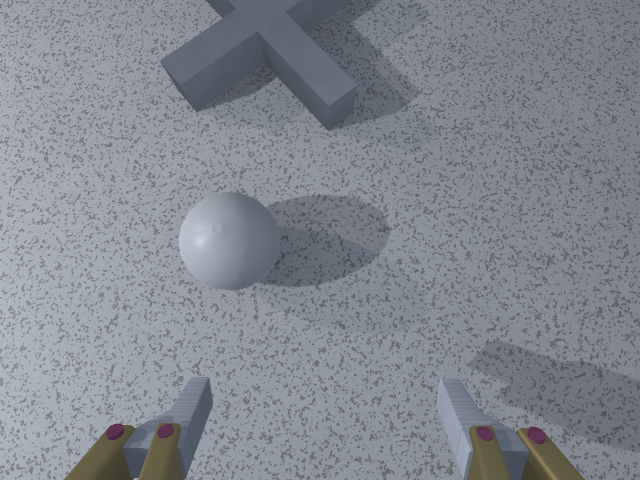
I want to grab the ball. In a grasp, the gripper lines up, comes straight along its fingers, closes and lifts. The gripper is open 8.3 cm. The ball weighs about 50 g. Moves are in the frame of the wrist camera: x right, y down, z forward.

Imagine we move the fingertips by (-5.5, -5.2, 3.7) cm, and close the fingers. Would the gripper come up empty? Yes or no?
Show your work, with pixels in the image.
Open fingertips: (118, 248) and (294, 248)
Their height above the table: 5.8 cm
Way in: clear.
Between the pads: nothing. They close 0.4 cm short of it.
Answer: Yes

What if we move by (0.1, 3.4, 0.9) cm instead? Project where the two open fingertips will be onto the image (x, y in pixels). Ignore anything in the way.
(220, 467) and (432, 469)

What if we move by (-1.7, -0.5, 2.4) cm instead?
(188, 356) and (380, 357)

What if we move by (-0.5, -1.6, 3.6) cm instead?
(223, 323) and (401, 324)

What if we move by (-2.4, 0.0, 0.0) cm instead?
(144, 390) and (371, 392)
